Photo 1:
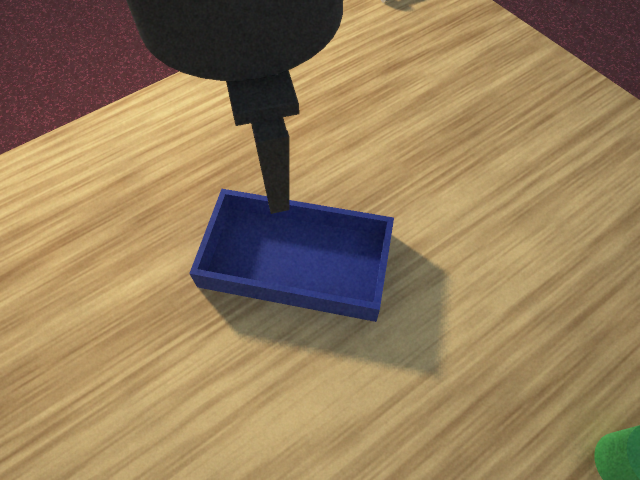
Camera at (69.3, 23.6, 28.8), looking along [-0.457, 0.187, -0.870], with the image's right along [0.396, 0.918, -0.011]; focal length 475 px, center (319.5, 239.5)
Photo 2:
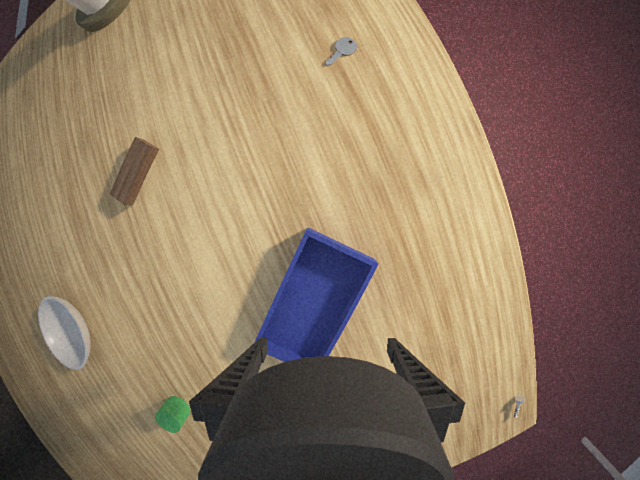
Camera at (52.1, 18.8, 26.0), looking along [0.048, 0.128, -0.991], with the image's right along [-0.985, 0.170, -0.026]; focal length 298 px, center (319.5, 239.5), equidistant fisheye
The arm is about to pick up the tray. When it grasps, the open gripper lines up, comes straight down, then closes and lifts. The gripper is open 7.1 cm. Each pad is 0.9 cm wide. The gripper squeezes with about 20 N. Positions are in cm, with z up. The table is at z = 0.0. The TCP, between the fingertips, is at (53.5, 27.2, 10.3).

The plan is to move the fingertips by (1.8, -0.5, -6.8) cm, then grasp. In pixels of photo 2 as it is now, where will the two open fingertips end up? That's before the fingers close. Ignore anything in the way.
(261, 303) and (349, 304)

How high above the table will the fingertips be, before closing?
3.5 cm

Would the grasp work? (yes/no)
no
